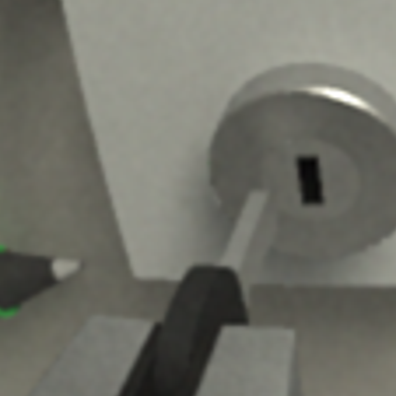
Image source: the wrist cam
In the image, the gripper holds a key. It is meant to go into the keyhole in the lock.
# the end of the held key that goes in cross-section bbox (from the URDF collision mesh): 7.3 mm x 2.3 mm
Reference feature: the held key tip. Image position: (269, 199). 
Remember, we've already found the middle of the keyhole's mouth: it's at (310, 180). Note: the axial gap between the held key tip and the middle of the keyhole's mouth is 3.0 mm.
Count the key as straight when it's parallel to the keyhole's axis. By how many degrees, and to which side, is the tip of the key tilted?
3° to the right
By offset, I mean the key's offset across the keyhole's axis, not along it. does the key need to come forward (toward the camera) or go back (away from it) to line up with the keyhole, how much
forward, 2 mm
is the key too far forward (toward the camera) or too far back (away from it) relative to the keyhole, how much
too far back, 2 mm
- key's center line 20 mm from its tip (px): (228, 306)
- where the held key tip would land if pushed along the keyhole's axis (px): (273, 186)
